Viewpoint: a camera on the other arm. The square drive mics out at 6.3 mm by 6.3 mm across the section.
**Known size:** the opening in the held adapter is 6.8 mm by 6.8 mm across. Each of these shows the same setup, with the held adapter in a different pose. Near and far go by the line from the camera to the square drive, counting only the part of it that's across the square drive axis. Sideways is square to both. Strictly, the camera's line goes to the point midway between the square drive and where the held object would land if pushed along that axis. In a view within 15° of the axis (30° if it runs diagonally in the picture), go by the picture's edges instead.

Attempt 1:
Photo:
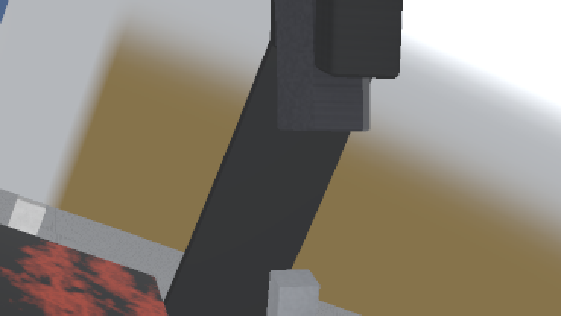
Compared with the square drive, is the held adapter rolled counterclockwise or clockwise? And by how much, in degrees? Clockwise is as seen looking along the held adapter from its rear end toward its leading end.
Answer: 0°

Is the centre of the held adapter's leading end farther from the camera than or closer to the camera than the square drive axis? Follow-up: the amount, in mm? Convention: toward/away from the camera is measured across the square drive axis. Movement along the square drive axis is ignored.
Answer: 0 mm

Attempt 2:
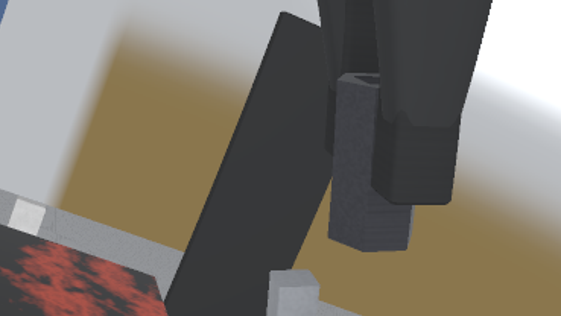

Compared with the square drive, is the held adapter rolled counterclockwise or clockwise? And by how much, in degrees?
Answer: Counterclockwise, 1°

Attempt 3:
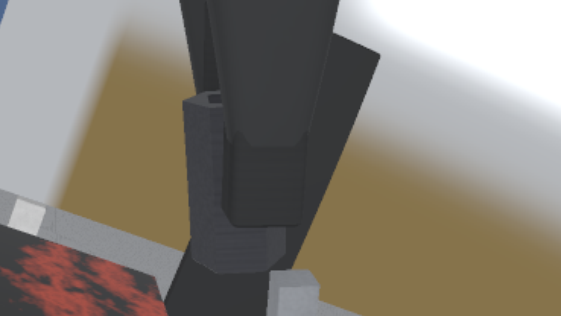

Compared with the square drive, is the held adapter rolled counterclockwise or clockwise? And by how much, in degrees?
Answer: Clockwise, 8°

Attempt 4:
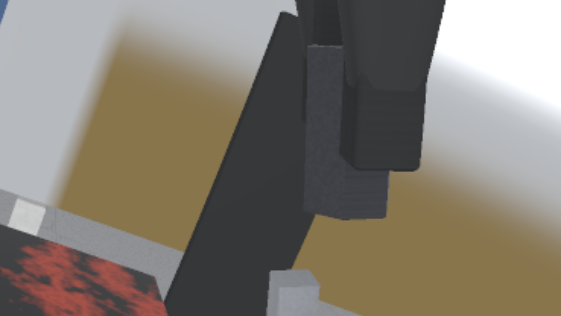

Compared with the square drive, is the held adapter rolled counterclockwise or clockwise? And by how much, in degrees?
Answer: Counterclockwise, 6°

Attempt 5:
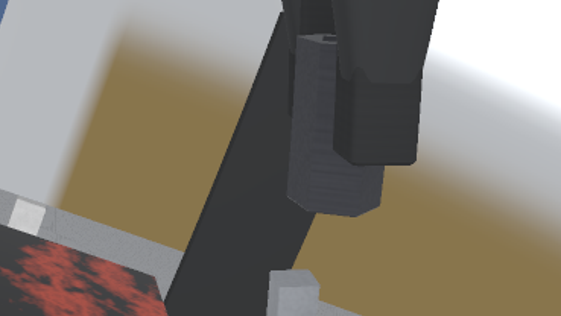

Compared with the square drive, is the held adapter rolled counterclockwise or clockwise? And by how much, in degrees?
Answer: Clockwise, 20°

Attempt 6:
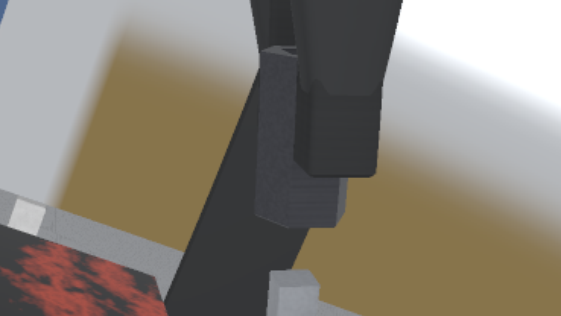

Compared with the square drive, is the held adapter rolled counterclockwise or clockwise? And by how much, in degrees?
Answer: 0°

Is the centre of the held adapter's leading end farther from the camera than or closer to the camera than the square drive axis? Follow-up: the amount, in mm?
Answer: 0 mm

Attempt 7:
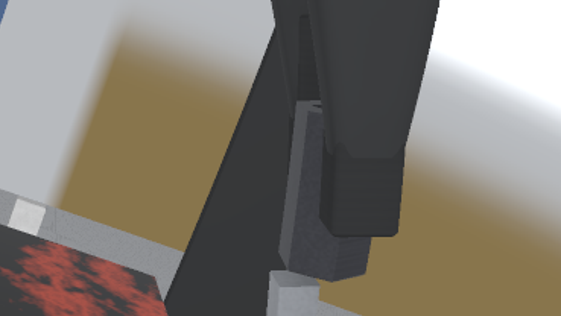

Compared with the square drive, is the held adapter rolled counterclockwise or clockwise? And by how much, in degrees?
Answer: Counterclockwise, 27°

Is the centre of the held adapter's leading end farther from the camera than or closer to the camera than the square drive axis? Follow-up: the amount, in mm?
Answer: Farther, 2 mm

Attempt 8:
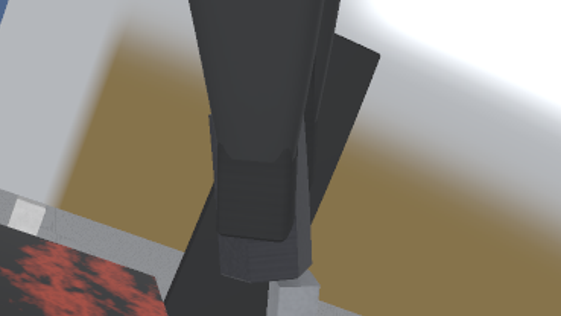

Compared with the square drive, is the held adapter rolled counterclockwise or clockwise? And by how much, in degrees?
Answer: Clockwise, 3°
